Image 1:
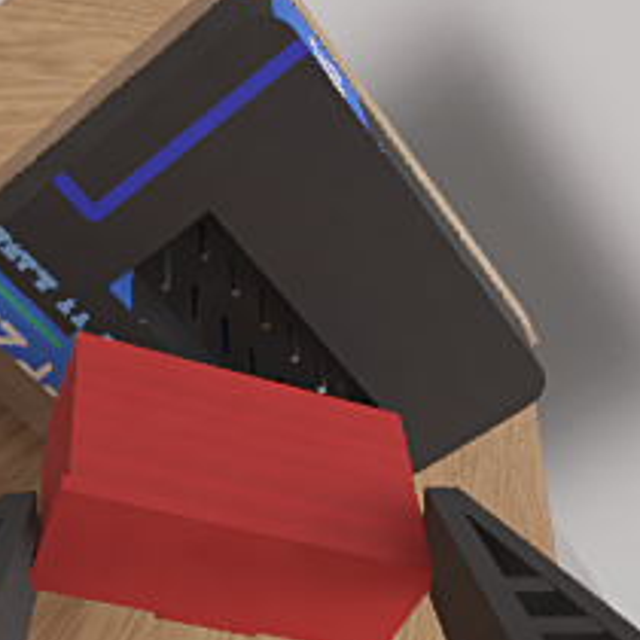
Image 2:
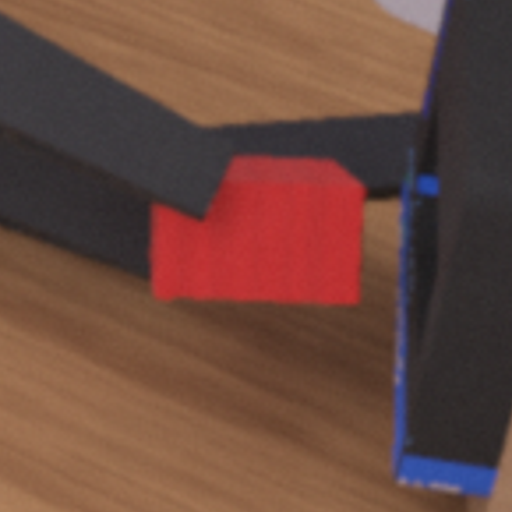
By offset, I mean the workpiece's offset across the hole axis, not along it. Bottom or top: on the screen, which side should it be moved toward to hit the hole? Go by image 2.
top

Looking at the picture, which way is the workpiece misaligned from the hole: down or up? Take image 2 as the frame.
Down

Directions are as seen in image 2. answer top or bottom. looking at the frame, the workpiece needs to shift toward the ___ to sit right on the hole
top

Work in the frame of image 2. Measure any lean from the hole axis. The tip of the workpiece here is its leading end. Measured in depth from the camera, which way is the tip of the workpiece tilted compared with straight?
Away from the camera

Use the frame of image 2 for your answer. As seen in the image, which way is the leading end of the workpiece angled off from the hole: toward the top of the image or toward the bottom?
top

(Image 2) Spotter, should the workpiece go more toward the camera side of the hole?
Yes

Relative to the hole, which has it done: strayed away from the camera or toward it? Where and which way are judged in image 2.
away
